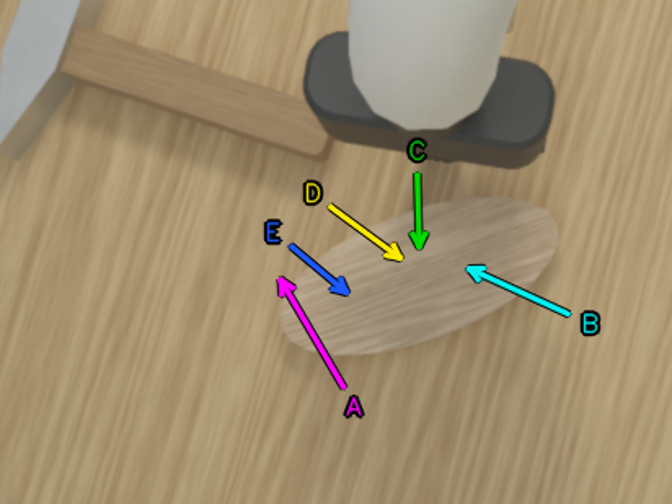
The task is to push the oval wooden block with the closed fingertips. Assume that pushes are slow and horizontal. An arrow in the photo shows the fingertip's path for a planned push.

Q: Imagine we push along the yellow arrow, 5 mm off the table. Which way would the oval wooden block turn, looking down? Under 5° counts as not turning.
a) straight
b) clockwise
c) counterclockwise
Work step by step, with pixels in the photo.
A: The push goes from [330, 206] to [399, 257].
In the photo, it goes mostly right.
The center of mass is at [419, 276].
The push's line passes through the center of mass.
Pushing right, through the center of mass, slides it with almost no turn.
Answer: a
